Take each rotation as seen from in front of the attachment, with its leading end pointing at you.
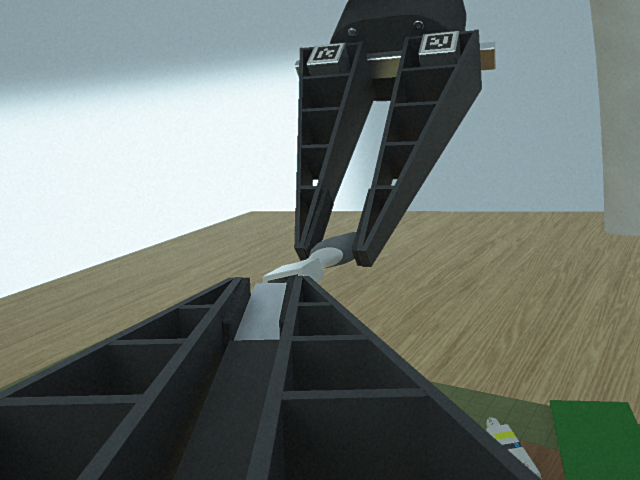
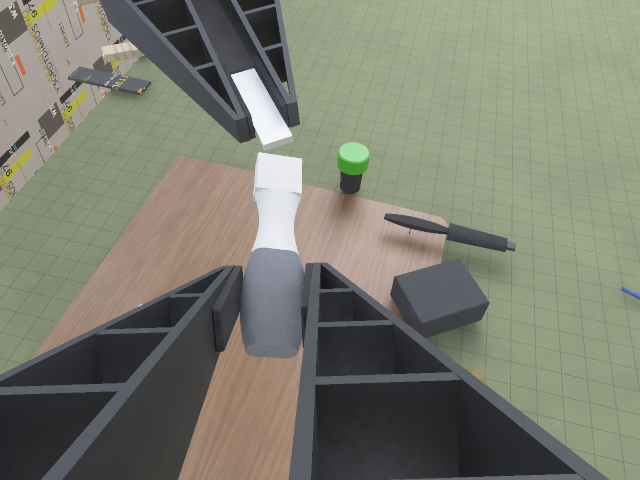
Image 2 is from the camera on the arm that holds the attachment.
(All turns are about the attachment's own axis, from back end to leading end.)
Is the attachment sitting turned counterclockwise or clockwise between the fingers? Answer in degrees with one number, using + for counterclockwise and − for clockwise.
15
